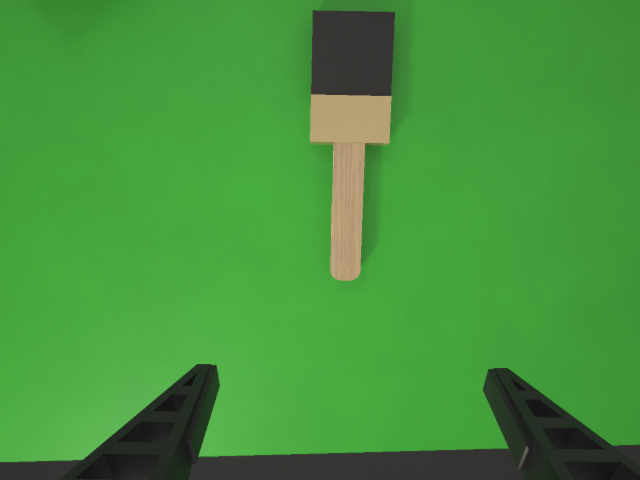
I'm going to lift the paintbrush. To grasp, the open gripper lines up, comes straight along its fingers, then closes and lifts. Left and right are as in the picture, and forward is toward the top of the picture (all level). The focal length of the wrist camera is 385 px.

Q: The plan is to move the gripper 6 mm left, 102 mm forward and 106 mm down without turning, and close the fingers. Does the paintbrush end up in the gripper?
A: Yes.

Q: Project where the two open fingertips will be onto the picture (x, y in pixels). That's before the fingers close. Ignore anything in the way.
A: (251, 123) and (408, 124)

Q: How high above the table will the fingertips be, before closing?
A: 8 mm
